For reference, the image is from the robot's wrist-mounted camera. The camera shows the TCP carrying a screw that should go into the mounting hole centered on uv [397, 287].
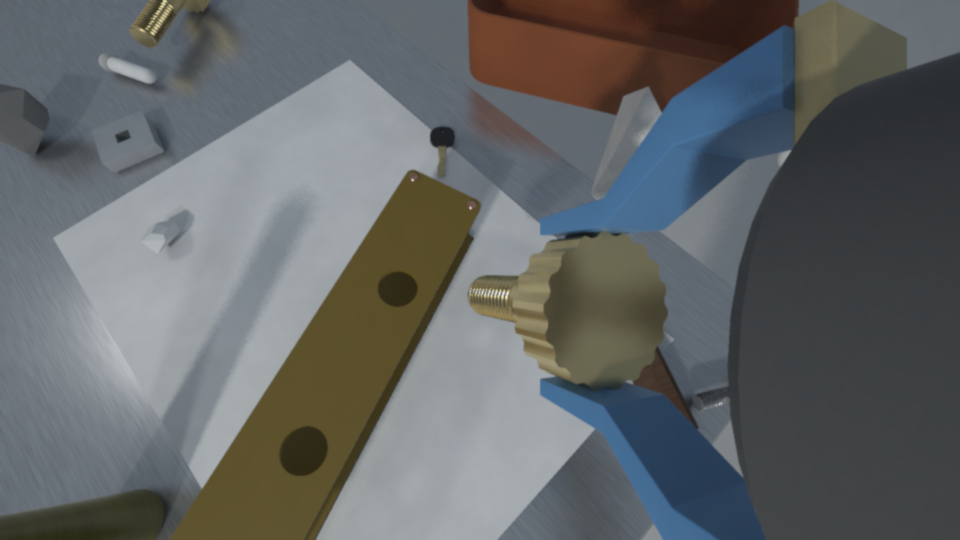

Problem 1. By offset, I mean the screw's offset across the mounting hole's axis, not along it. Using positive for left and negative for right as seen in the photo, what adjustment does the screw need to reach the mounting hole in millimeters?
+44.9 mm

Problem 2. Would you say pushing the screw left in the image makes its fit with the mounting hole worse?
No

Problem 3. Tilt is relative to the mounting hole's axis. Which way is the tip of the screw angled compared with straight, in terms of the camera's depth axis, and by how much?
Away from the camera, 17°

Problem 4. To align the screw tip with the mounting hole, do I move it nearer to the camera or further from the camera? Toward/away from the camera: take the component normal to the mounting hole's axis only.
further

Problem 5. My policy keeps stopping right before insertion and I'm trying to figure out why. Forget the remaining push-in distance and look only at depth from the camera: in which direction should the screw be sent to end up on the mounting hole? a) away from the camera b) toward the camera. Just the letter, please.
a

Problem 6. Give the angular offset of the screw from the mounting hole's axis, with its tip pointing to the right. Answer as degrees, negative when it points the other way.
-20

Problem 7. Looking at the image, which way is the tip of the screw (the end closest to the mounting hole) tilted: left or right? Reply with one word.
left
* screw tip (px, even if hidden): (485, 295)
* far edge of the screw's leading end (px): (489, 277)
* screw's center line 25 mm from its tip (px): (510, 298)
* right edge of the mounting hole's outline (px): (417, 290)
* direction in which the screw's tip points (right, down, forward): [-0.42, 0.00, 0.91]
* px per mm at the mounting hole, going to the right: 1.8
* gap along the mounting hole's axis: 29.4 mm
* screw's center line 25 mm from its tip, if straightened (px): (493, 278)
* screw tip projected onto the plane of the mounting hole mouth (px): (477, 310)
